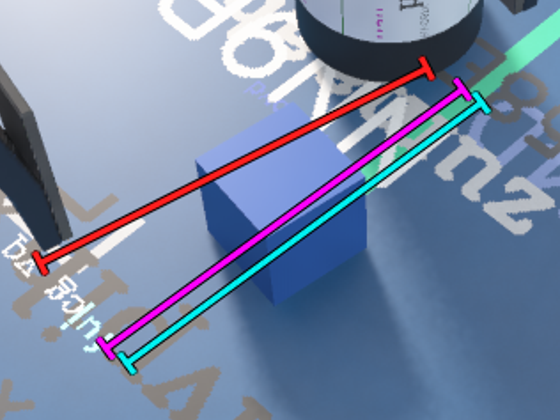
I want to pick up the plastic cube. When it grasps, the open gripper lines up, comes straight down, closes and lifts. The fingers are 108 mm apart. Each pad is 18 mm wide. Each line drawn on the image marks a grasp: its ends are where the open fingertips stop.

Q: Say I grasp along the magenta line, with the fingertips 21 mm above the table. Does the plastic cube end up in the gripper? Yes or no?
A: Yes
